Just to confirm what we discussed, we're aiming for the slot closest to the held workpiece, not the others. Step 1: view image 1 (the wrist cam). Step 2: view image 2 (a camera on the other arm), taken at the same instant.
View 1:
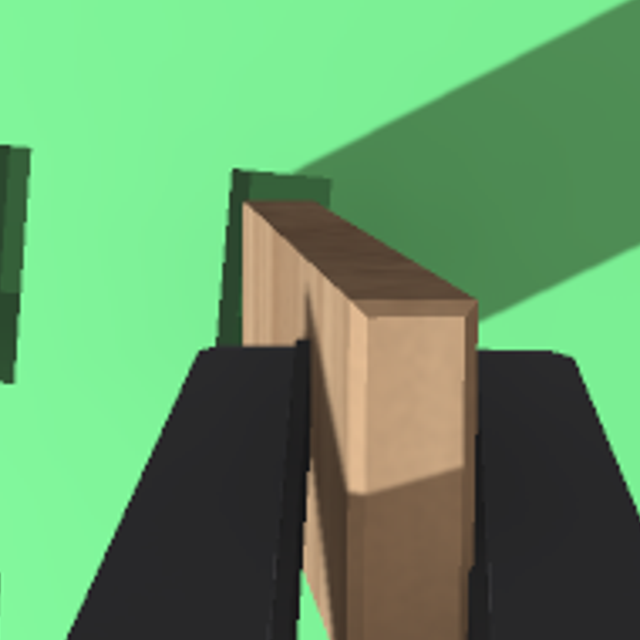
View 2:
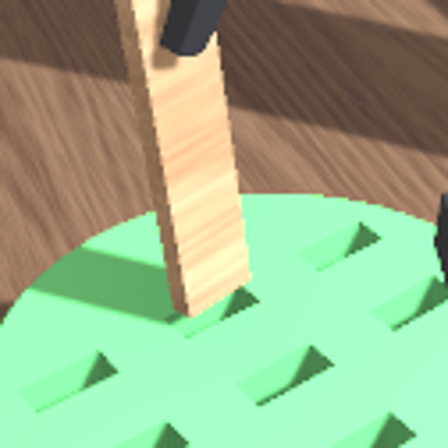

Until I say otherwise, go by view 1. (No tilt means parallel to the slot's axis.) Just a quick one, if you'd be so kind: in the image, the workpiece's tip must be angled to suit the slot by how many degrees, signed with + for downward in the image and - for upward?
-4°
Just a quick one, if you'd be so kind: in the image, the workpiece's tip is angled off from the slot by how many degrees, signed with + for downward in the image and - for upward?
+4°
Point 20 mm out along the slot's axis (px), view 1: (260, 333)
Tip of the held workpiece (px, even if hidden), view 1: (277, 306)
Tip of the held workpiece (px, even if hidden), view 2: (212, 296)
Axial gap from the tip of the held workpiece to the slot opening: 3.2 mm
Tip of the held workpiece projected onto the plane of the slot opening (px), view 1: (278, 300)
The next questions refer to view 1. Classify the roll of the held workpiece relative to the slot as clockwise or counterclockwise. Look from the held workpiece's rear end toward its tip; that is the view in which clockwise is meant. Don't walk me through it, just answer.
Counterclockwise
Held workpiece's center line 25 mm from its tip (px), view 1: (302, 341)
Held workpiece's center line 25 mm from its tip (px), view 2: (197, 204)
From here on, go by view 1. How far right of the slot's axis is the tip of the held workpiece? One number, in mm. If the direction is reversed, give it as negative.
0.7
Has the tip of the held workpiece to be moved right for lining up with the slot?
No
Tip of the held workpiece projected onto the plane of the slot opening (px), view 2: (212, 306)
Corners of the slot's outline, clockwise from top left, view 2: (163, 318), (237, 281), (260, 301), (186, 339)
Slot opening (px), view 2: (212, 309)
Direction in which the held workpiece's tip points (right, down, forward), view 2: [0.16, 0.81, 0.57]
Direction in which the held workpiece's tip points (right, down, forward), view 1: [-0.10, -0.15, 0.98]
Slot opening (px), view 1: (270, 292)
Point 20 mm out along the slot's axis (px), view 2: (212, 239)
